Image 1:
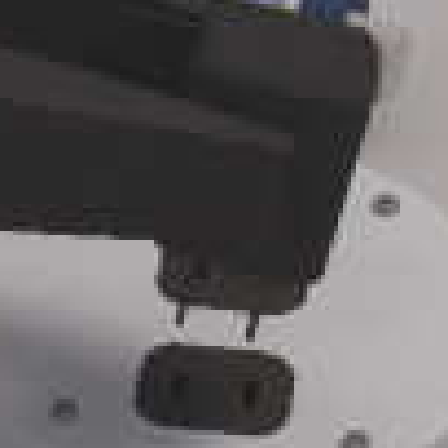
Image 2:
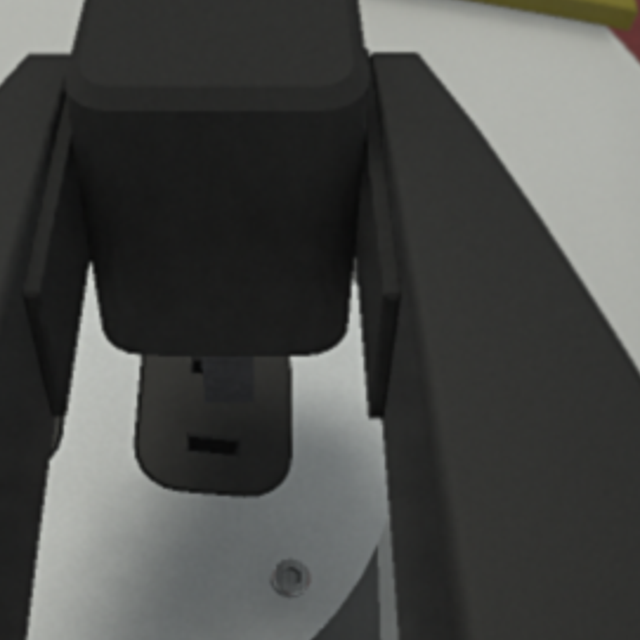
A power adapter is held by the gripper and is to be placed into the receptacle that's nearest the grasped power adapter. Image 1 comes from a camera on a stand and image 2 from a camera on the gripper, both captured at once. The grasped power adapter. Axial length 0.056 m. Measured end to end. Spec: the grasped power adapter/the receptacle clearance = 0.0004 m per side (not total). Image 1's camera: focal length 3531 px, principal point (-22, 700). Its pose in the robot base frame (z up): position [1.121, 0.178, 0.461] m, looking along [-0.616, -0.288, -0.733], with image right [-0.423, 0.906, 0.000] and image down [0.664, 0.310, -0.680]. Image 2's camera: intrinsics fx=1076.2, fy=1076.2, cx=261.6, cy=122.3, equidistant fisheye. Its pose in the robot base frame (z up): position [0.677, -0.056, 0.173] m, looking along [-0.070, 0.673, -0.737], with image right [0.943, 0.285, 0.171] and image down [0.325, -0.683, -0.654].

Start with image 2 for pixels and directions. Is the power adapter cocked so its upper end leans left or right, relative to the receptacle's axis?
left
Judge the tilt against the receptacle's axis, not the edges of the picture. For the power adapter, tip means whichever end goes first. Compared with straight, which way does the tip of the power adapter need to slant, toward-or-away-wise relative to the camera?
Away from the camera
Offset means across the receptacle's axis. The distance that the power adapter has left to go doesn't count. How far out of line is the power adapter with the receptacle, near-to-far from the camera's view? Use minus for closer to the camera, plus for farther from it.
-1 mm
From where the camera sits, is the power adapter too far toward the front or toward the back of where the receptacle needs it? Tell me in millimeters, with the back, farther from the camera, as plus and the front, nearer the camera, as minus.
-1 mm
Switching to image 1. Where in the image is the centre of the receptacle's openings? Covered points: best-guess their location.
(215, 388)
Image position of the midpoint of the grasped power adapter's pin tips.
(215, 325)
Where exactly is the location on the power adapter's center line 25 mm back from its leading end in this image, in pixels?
(248, 203)
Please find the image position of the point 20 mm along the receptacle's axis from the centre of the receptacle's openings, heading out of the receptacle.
(220, 303)
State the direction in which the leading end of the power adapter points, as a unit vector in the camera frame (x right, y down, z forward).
[-0.19, 0.77, 0.61]
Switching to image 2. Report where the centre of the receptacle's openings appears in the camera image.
(215, 405)
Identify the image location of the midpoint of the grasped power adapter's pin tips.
(230, 361)
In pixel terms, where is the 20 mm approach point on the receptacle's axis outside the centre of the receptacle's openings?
(236, 337)
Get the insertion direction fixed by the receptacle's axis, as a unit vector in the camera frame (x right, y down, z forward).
[-0.17, 0.65, 0.74]
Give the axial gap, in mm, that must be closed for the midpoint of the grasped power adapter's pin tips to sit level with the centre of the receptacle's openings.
15 mm
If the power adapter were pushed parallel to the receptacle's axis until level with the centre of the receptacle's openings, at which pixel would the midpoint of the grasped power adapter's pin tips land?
(215, 409)
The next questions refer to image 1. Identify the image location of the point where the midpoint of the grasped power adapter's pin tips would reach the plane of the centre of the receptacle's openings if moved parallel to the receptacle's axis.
(210, 388)
